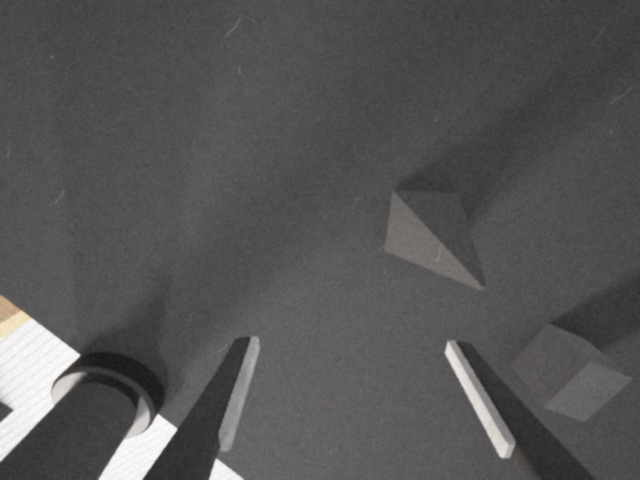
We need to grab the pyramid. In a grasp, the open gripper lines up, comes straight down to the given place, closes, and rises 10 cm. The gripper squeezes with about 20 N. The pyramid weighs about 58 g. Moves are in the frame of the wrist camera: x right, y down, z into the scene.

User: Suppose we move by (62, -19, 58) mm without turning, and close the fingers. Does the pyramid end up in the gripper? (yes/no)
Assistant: yes

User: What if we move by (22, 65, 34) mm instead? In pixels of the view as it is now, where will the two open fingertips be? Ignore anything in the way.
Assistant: (327, 464) and (463, 467)

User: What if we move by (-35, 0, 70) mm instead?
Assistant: (224, 297) and (329, 300)
